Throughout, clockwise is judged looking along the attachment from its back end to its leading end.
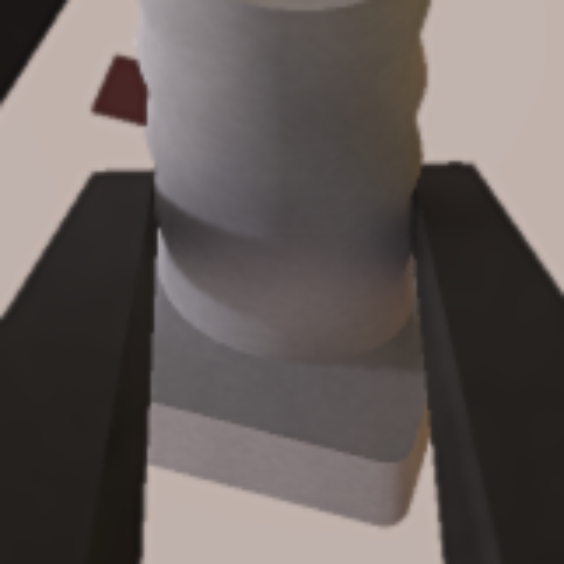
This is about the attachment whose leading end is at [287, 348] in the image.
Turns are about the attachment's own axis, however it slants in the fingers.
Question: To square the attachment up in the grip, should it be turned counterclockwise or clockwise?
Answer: counterclockwise
